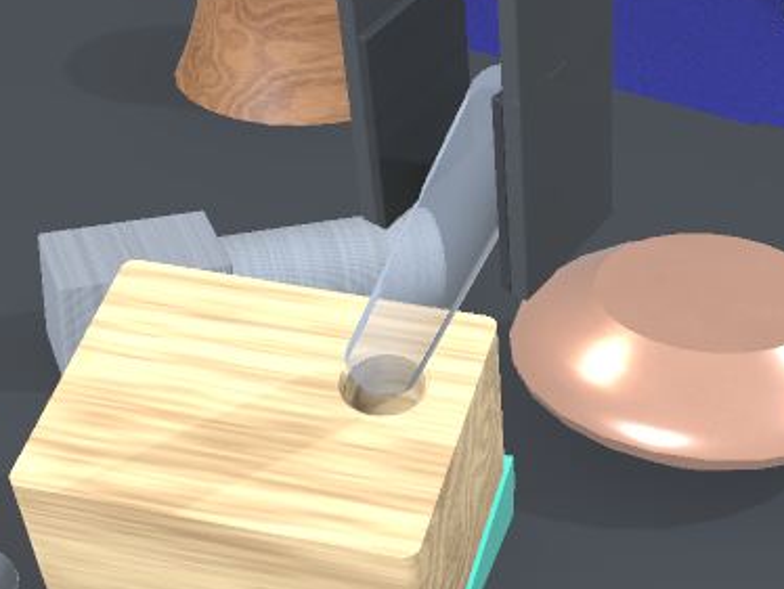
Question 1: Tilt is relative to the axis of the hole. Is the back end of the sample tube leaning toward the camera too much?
Yes
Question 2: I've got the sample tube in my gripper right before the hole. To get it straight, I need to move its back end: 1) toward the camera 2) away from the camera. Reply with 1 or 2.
2
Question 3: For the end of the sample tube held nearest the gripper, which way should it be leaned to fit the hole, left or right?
left
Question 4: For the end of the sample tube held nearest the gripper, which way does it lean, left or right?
right
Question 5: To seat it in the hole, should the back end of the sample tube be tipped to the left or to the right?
left
